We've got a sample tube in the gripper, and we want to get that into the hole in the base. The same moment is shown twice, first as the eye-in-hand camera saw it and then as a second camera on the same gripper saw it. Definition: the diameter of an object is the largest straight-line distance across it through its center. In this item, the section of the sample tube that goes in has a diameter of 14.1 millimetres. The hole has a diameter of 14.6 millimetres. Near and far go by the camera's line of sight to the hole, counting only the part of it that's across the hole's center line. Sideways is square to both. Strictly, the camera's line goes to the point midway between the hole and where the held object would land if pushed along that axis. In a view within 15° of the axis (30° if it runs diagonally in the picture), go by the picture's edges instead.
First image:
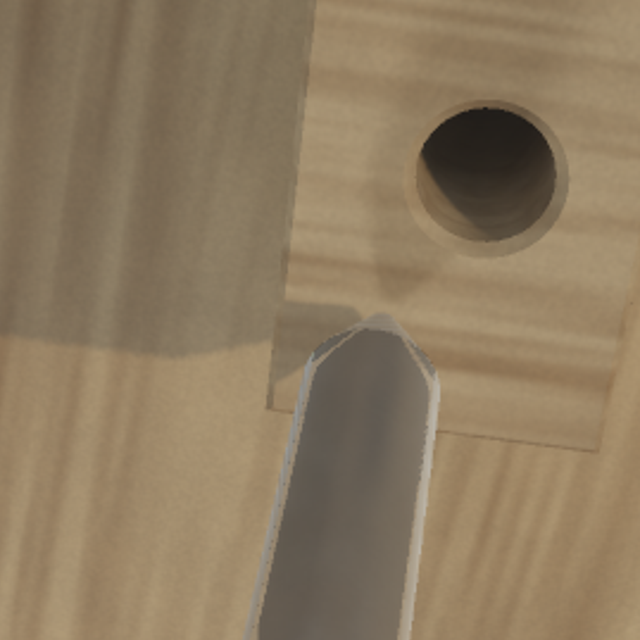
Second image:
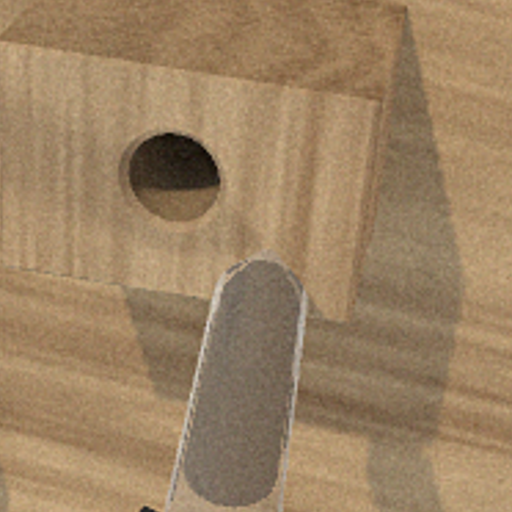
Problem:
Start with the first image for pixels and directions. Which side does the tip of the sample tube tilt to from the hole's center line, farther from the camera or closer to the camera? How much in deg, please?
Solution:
Closer, 4°
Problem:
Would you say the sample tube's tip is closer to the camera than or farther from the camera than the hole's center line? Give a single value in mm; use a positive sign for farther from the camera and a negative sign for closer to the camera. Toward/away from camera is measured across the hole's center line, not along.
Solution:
15
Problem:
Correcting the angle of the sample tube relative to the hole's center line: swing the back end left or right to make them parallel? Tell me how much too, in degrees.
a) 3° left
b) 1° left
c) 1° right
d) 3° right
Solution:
d
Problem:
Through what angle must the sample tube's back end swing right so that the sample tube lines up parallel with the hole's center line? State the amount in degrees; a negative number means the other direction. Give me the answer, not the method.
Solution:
3
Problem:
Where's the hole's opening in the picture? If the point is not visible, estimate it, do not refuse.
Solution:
(486, 180)
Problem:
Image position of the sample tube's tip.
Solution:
(381, 327)
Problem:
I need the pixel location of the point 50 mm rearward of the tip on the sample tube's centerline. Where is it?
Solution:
(331, 615)
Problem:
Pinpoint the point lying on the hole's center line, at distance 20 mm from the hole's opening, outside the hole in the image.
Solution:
(488, 259)
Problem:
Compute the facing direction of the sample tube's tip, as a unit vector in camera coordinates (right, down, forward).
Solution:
[0.06, -0.62, 0.78]
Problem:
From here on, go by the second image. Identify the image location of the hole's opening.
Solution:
(172, 181)
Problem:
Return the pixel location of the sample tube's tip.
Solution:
(267, 258)
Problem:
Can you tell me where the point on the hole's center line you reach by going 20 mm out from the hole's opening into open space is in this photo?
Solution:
(141, 237)
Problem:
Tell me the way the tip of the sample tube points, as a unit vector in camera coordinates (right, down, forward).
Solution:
[0.06, -0.62, 0.78]
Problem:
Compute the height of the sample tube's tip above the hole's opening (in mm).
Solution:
3 mm
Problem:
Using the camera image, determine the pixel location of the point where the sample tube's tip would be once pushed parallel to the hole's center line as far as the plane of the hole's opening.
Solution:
(271, 249)
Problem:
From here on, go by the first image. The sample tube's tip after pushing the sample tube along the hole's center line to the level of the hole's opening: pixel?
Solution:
(382, 313)
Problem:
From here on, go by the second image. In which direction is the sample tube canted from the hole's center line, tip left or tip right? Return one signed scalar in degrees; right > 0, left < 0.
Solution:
-5
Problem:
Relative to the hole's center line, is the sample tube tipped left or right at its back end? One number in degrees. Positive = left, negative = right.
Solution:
-5
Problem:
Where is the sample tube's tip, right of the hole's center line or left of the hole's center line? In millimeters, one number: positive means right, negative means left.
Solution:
18
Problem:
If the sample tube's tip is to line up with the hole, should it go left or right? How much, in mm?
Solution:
Left, 18 mm
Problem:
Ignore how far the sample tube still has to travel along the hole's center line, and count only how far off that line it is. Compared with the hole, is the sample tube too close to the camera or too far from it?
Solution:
Too far
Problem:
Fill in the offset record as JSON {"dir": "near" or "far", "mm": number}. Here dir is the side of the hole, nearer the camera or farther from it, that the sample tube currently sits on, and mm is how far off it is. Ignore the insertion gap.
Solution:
{"dir": "far", "mm": 3}
